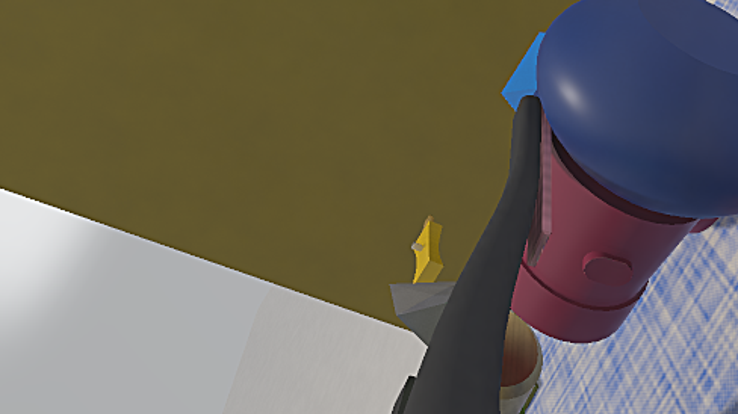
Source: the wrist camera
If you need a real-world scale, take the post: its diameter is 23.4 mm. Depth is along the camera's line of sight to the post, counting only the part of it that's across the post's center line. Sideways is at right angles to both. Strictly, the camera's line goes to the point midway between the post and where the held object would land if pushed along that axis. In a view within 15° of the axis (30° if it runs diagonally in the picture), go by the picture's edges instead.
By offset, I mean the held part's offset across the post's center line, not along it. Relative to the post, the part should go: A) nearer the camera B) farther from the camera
A
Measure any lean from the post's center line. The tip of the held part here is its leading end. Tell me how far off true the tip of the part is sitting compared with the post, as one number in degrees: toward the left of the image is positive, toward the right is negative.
2°
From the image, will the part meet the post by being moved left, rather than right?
Yes
